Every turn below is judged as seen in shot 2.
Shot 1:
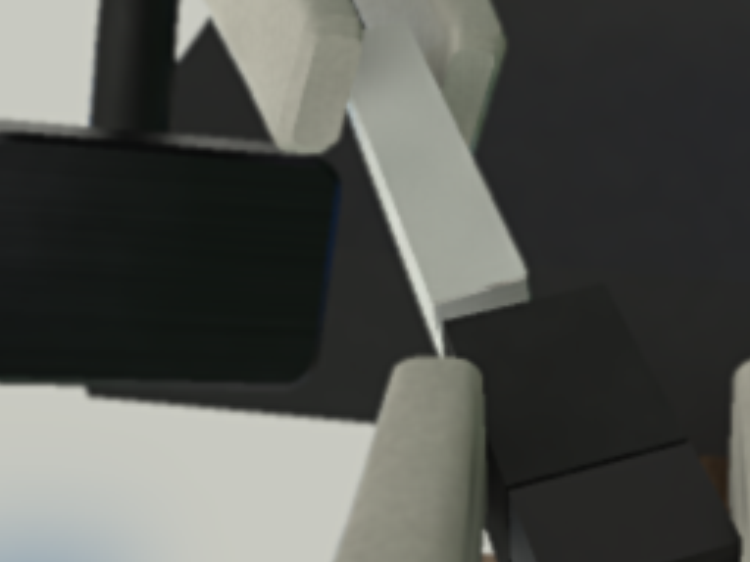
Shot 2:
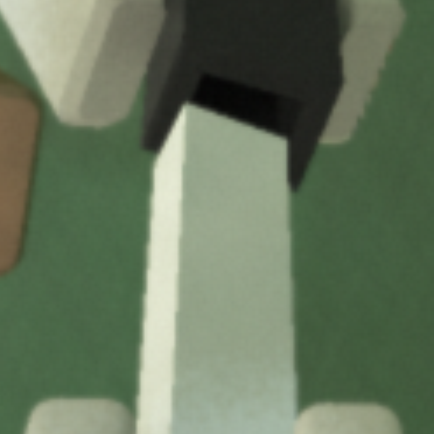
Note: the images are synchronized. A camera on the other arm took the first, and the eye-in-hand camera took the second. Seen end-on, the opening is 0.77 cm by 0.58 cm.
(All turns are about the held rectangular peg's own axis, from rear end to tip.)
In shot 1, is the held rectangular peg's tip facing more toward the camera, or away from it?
toward
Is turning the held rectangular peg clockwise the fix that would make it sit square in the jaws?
no
